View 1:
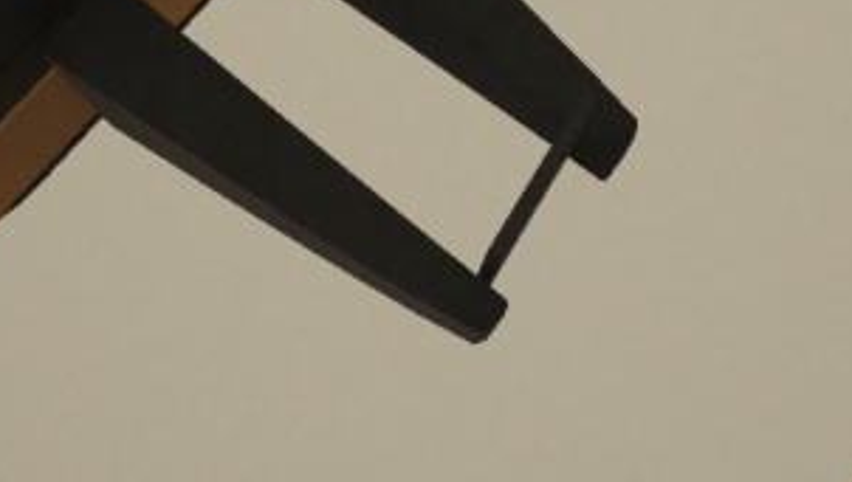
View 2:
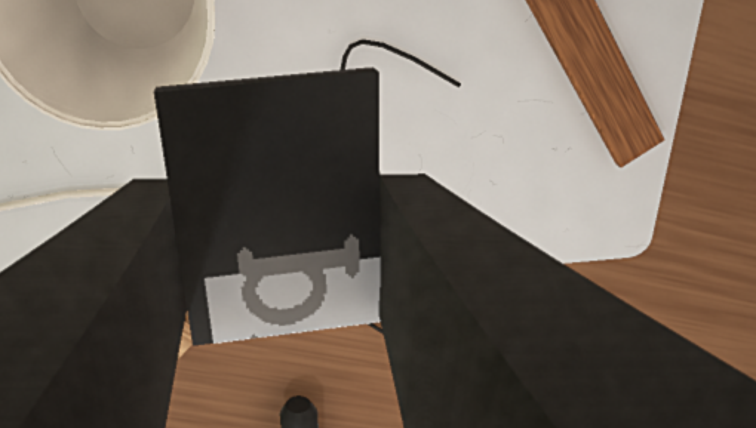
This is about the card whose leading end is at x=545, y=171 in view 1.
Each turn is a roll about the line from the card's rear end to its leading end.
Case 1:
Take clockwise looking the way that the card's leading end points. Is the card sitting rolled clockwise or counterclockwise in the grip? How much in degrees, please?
clockwise, 6°
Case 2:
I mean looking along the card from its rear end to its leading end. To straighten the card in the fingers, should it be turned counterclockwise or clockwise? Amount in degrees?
counterclockwise, 6°
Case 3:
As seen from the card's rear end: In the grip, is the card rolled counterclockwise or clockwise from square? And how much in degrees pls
clockwise, 6°
